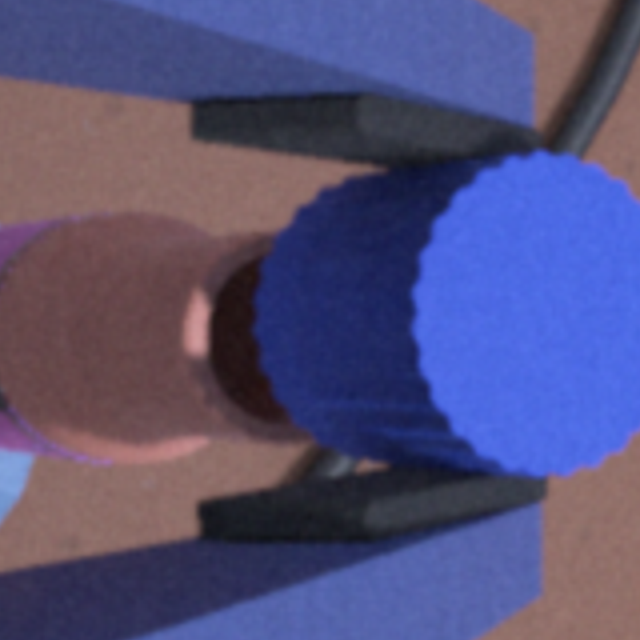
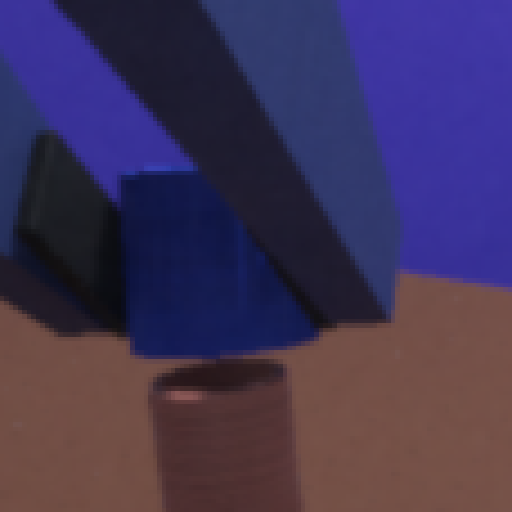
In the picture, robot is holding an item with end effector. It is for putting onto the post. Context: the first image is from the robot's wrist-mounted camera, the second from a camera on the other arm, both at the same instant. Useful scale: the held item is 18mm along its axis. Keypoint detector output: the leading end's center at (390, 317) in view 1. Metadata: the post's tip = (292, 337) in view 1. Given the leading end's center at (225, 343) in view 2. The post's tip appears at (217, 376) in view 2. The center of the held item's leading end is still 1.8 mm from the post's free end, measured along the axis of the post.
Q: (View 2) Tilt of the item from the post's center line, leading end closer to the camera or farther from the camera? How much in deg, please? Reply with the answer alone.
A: closer, 4.5°

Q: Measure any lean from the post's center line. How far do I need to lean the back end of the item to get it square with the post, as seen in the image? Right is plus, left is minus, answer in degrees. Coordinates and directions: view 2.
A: -1.8°

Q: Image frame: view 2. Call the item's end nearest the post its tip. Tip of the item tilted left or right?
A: Left

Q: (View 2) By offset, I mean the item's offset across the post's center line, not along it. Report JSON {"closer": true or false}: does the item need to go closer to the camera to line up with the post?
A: {"closer": true}

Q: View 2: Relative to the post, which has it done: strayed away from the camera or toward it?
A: away

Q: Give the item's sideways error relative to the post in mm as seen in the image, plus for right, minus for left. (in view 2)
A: +1.1 mm
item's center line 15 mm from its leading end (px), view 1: (521, 315)
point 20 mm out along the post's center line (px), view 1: (439, 337)
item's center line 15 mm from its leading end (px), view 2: (217, 198)
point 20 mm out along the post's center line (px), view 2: (199, 175)
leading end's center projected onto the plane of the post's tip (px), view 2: (227, 360)
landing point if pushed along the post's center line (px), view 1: (378, 317)
